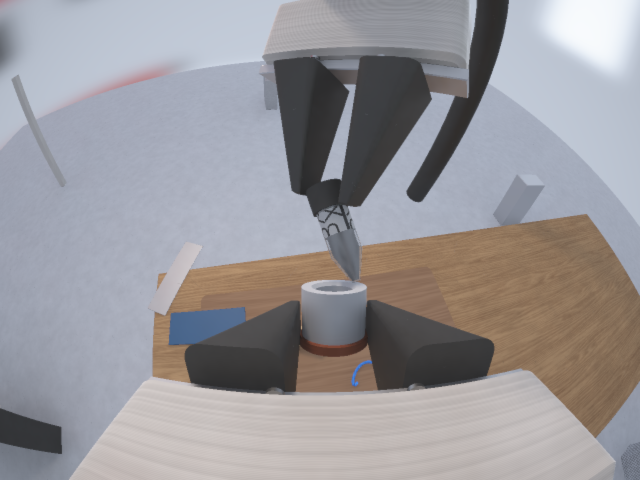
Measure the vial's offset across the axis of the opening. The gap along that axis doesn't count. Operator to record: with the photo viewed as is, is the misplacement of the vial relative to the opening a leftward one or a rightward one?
Rightward

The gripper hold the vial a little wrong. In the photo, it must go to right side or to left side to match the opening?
Left side

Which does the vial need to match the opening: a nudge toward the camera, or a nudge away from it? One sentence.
It needs a nudge toward the camera.

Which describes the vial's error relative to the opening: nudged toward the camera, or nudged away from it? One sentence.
It's nudged away from the camera.

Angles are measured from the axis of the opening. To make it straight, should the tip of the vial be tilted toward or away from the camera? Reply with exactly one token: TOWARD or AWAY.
AWAY

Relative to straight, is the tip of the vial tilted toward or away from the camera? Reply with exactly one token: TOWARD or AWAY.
TOWARD

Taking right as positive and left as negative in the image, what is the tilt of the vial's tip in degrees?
19.3°

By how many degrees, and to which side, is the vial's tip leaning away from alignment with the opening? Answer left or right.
19.3 degrees, right

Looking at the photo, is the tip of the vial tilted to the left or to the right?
To the right.
